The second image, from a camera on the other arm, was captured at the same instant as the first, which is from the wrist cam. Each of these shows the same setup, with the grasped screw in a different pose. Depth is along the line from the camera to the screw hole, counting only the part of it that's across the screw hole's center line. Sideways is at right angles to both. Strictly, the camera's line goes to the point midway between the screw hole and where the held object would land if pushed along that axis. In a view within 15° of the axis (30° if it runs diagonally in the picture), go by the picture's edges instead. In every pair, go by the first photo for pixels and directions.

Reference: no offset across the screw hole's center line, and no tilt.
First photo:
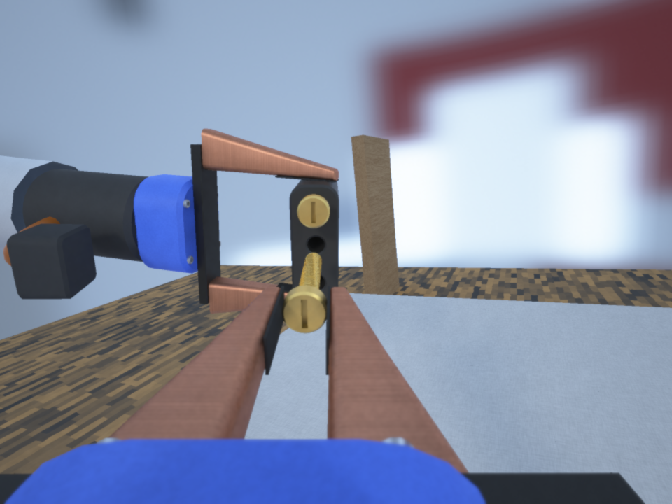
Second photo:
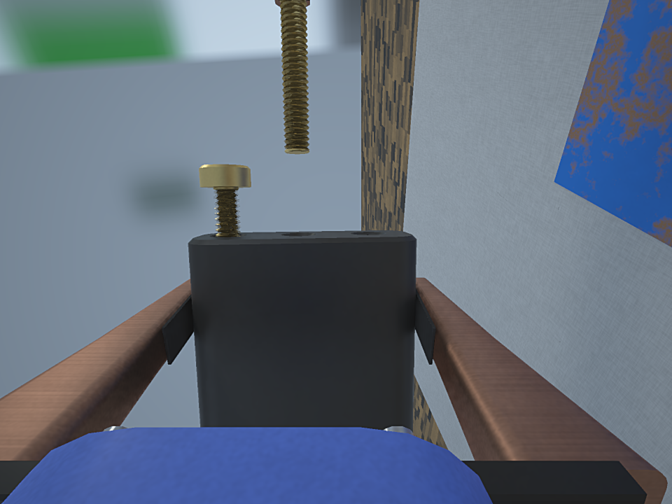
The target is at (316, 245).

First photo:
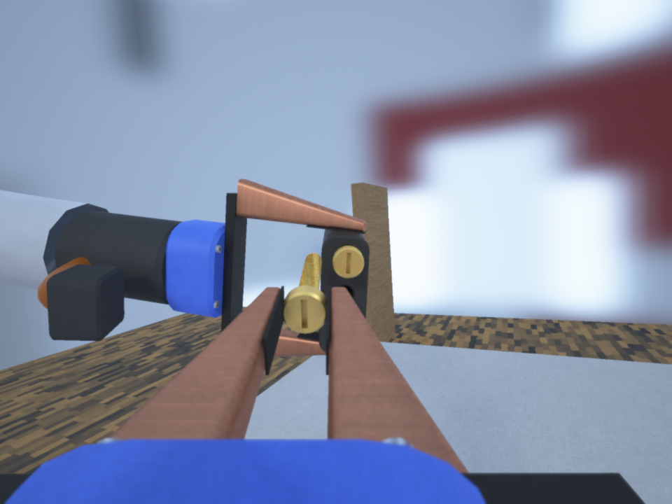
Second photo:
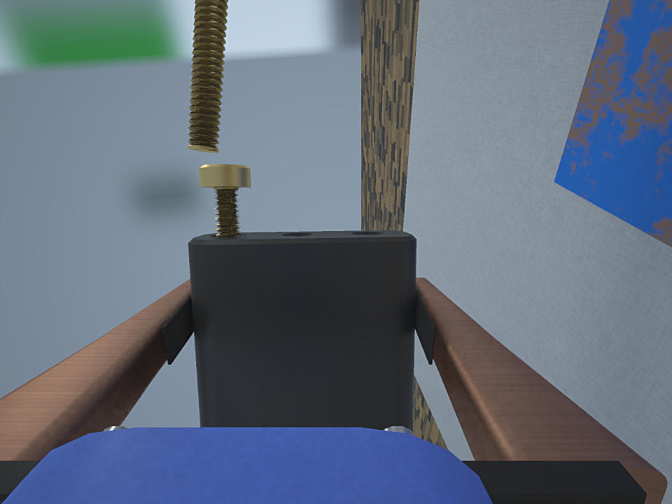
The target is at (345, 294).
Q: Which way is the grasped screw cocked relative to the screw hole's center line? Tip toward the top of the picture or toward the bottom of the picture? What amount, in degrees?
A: 7° up

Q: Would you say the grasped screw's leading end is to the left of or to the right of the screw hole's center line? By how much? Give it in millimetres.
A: 15.9 mm left

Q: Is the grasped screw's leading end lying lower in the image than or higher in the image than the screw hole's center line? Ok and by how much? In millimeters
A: 24.2 mm higher

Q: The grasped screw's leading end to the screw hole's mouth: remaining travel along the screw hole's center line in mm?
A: 23.8 mm

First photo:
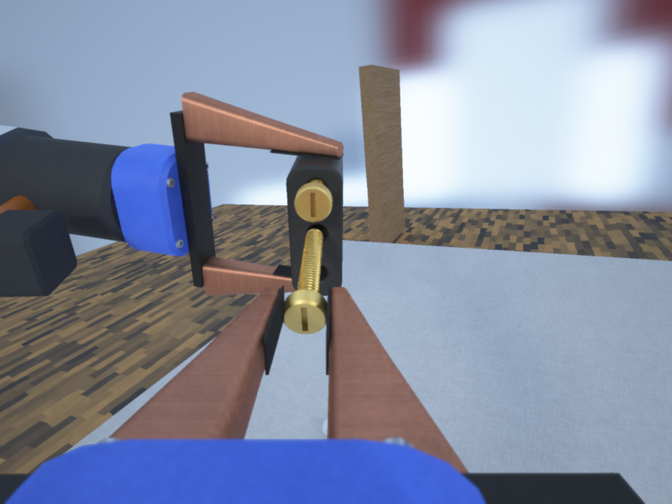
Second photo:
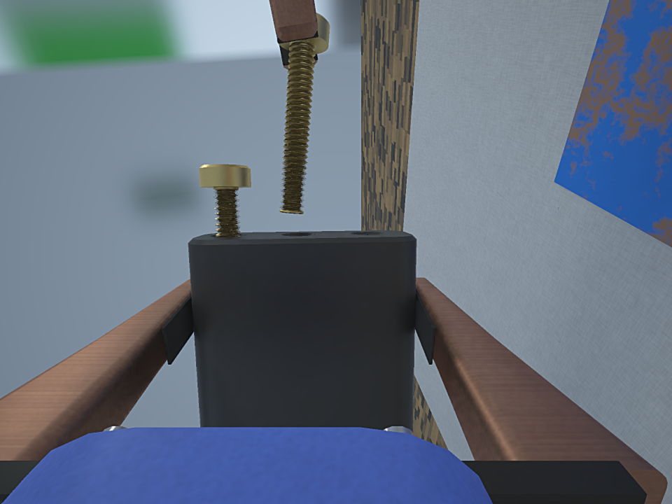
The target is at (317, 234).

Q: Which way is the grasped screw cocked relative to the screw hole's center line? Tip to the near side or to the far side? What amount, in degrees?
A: 5° to the near side

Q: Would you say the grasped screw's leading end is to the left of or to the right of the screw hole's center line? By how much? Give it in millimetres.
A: 1.1 mm left

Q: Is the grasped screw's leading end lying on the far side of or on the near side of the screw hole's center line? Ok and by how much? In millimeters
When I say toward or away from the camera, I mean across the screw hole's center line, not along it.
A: 2.0 mm to the near side

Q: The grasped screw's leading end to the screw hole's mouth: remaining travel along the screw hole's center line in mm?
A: 6.8 mm

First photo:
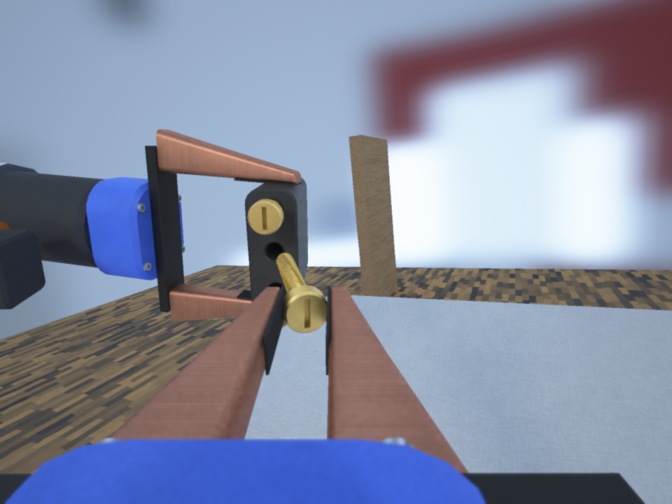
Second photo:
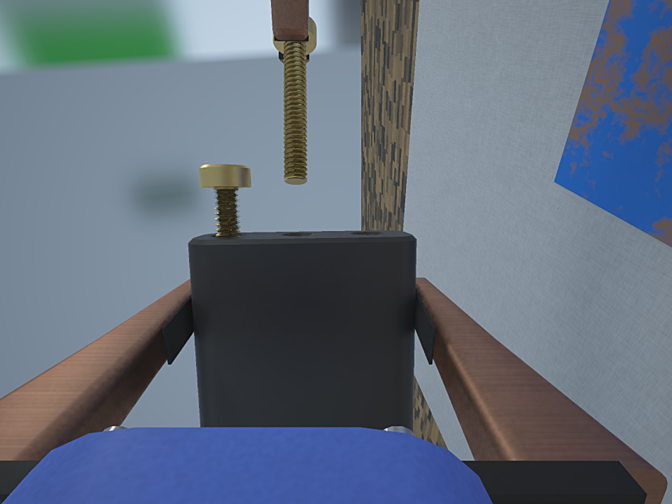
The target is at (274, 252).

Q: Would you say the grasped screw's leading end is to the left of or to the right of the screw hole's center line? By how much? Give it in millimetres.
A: 6.4 mm right

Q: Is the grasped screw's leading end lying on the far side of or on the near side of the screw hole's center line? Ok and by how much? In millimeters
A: 4.3 mm to the near side

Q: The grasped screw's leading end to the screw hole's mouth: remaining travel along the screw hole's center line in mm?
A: 16.8 mm

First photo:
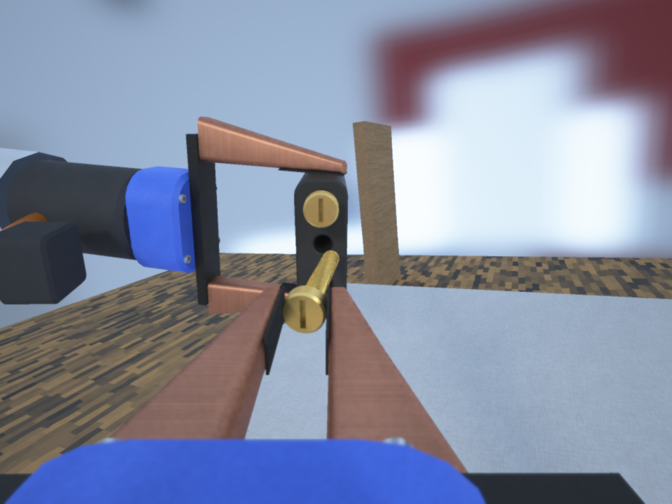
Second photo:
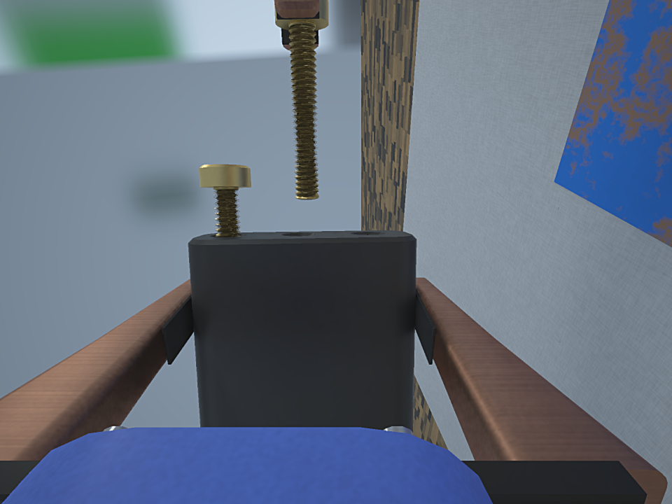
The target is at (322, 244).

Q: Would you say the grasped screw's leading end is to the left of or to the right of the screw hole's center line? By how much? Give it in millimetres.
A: 4.4 mm right

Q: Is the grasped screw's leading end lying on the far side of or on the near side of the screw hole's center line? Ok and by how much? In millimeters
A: 2.5 mm to the far side

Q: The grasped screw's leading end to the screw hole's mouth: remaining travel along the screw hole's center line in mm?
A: 11.4 mm

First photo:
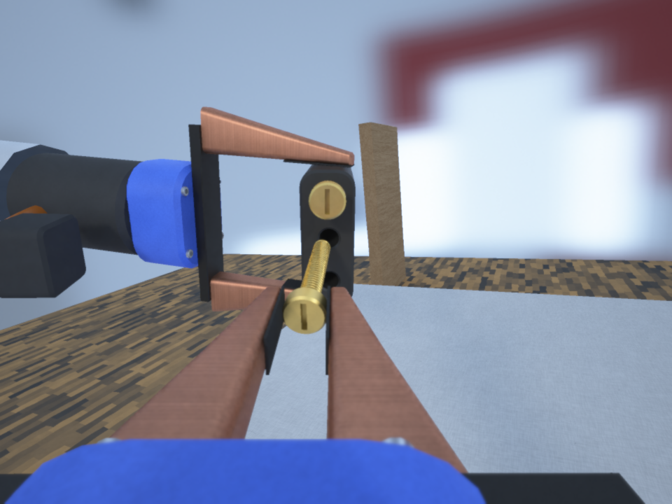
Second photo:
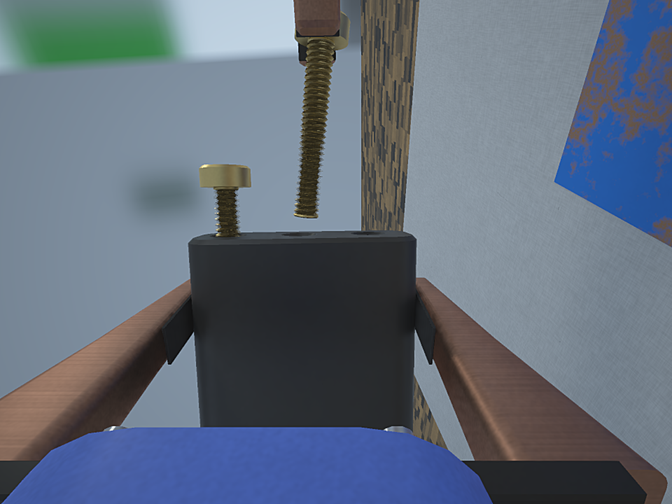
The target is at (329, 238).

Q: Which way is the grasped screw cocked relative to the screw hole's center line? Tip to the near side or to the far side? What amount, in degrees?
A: 7° to the near side

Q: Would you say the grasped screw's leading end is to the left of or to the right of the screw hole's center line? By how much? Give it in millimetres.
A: 2.7 mm left

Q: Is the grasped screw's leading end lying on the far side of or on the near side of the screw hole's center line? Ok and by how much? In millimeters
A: 2.7 mm to the far side

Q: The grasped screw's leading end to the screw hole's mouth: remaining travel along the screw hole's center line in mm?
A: 5.7 mm
